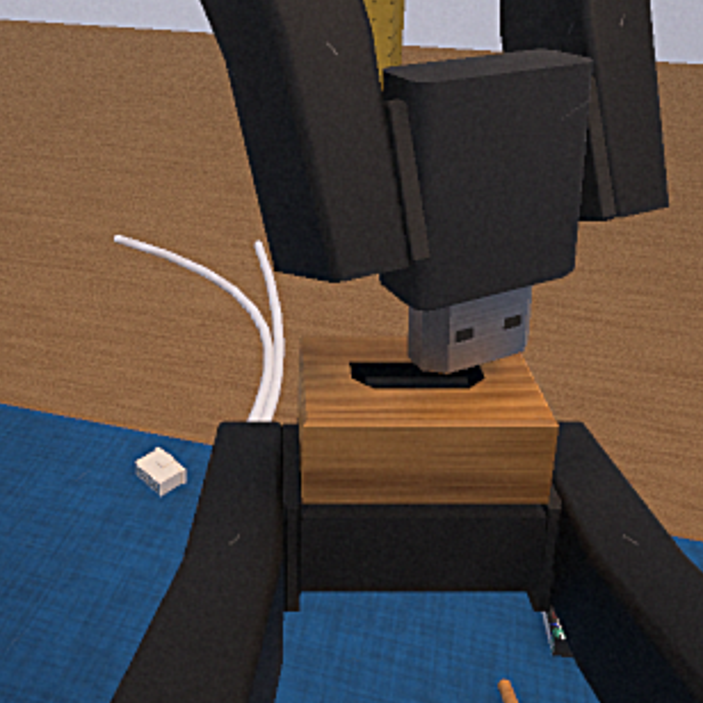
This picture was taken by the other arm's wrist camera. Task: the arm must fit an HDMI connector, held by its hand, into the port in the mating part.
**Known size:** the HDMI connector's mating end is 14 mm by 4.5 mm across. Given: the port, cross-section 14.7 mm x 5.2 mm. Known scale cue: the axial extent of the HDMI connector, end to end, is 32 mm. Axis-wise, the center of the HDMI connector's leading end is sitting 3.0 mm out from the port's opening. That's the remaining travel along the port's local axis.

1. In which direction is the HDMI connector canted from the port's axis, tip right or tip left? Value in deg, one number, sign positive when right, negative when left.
1.8

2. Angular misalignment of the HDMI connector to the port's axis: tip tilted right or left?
Right

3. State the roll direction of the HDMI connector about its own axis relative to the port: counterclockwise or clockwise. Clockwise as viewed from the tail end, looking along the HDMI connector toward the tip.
Counterclockwise

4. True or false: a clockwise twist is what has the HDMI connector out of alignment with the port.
False

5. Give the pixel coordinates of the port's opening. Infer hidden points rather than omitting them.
(417, 375)

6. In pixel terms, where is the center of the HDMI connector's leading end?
(473, 353)

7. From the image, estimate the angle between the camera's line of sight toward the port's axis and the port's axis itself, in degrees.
56.0

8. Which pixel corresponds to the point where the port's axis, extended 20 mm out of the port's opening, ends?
(428, 208)

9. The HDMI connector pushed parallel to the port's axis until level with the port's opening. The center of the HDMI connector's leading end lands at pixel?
(471, 377)
